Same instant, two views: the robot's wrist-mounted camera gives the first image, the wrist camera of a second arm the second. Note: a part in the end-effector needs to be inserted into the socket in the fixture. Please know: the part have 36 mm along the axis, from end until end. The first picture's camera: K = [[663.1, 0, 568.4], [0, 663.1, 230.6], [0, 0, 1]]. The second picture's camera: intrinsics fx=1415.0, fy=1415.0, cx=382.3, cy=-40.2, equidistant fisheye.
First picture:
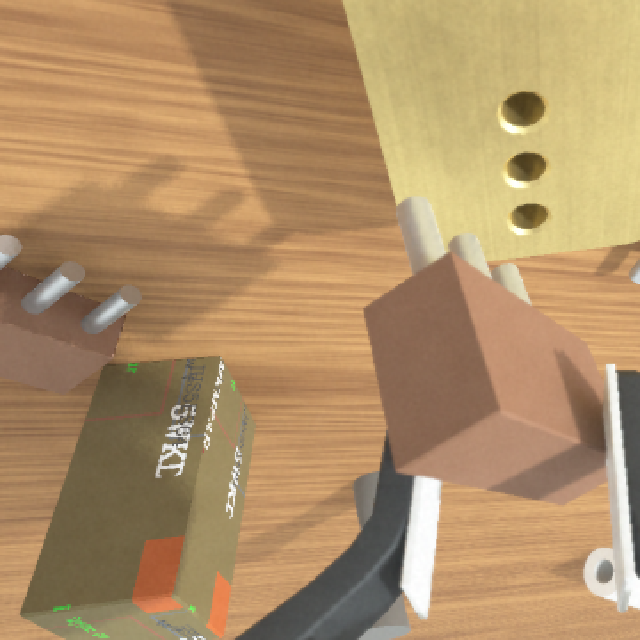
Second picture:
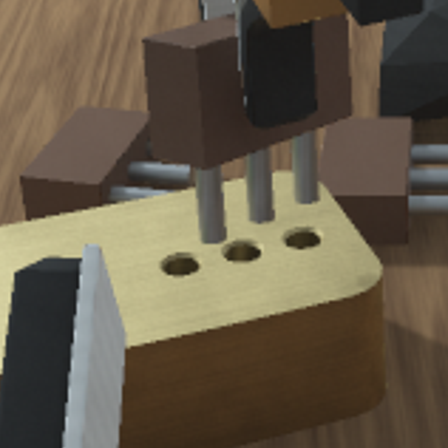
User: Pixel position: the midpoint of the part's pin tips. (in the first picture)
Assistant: (463, 243)
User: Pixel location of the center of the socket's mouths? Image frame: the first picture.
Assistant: (526, 170)
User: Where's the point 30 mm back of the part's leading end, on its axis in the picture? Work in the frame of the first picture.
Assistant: (522, 421)
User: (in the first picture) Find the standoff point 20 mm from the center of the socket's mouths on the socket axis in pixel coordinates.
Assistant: (544, 263)
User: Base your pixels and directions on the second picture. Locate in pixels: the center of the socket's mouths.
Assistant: (242, 250)
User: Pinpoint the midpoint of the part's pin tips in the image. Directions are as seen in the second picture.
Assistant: (261, 218)
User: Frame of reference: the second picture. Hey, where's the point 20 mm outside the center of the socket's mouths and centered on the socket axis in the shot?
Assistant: (234, 158)
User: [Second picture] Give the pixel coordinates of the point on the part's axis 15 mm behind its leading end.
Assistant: (256, 138)
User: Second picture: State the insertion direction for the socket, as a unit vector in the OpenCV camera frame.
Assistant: [0.03, 0.93, 0.36]
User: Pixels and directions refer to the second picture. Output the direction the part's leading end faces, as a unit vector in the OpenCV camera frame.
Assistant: [0.04, 0.98, 0.18]
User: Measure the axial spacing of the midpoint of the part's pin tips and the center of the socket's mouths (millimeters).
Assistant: 13.4 mm
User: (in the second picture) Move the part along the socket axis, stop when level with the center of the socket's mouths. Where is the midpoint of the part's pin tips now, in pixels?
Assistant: (266, 280)
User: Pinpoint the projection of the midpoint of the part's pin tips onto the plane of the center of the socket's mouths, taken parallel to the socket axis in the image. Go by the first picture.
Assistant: (457, 183)
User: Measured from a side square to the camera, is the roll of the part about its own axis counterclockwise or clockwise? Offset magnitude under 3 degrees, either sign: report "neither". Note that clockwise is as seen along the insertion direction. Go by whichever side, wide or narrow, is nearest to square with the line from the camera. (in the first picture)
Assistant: counterclockwise
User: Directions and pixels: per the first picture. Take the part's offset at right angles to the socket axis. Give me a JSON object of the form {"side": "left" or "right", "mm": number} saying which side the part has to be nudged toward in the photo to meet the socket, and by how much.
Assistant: {"side": "right", "mm": 11.5}
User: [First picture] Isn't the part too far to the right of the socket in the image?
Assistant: No
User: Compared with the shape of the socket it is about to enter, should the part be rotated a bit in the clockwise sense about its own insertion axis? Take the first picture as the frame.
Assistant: Yes
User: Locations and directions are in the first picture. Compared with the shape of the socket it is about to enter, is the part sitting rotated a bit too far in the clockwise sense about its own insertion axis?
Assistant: No
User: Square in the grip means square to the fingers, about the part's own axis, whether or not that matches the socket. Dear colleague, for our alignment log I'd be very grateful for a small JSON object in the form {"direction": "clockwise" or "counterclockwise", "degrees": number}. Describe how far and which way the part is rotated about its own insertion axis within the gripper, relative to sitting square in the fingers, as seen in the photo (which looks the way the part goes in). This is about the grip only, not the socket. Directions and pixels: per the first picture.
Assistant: {"direction": "counterclockwise", "degrees": 29}
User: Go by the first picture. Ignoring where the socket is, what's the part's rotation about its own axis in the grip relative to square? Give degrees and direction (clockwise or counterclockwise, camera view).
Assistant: 29° counterclockwise
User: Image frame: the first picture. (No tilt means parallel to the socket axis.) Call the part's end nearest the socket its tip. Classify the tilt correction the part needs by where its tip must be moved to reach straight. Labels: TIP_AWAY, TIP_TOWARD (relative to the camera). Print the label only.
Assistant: TIP_AWAY
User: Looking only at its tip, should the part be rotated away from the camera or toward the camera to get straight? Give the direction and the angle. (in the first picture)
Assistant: Away from the camera, 3°
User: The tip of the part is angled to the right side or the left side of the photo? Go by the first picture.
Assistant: It is angled to the left side.
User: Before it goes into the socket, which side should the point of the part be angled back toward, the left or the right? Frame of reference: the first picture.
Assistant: It should be angled back toward the right.
